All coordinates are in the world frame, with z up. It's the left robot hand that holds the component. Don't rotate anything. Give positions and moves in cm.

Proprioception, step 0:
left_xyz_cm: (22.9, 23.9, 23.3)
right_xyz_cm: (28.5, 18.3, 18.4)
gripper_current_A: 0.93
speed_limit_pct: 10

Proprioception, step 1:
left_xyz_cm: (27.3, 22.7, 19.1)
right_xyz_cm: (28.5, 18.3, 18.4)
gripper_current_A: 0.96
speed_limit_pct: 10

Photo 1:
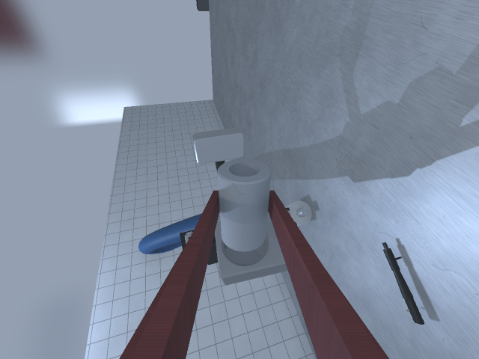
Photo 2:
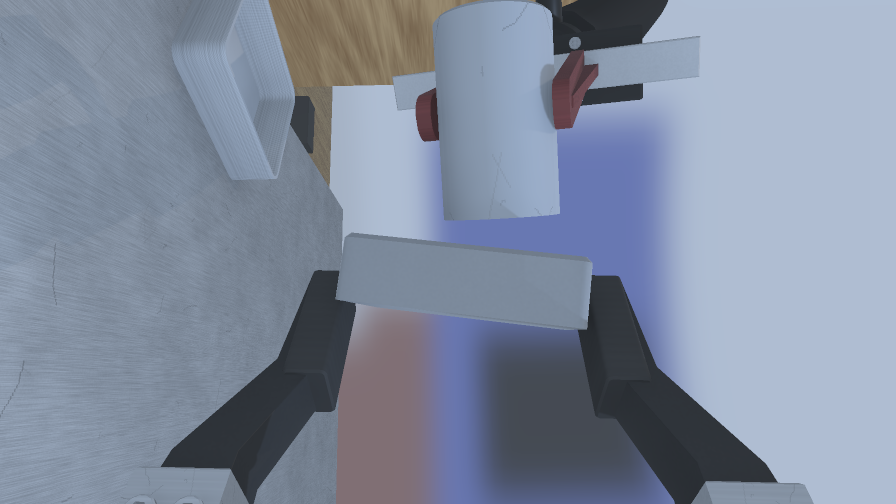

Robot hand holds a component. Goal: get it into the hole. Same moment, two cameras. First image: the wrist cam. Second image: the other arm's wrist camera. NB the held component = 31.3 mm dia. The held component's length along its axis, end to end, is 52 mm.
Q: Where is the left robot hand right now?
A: (27.3, 22.7, 19.1)
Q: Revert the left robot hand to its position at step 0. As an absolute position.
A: (22.9, 23.9, 23.3)
